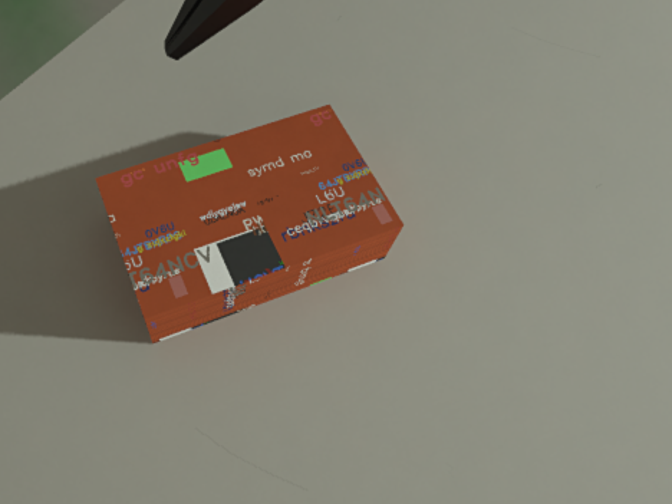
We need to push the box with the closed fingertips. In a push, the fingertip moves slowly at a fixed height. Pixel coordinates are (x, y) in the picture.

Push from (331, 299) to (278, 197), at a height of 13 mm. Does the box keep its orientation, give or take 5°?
No
